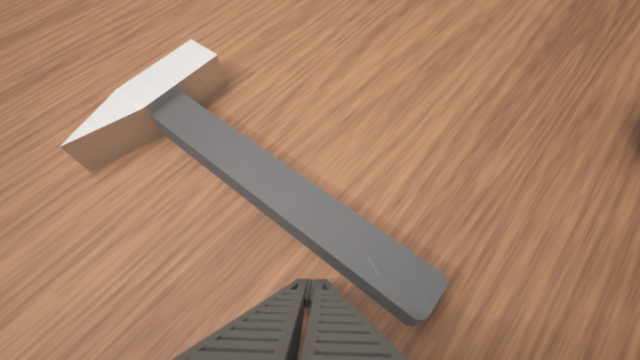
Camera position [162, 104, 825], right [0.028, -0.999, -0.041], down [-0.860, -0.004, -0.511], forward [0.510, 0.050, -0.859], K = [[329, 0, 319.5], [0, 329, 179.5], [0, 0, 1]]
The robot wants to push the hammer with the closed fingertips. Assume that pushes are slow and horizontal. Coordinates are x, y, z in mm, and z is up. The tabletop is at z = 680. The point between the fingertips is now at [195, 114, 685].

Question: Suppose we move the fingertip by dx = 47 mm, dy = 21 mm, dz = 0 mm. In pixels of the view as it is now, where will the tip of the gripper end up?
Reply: [273, 185]

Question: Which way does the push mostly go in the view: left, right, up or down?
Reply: up

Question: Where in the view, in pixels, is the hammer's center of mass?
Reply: [172, 106]

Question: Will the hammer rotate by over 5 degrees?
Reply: Yes

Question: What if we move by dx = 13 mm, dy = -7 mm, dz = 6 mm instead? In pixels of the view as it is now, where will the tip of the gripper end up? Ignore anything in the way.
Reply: [329, 249]

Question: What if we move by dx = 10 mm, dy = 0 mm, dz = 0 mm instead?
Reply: [313, 260]
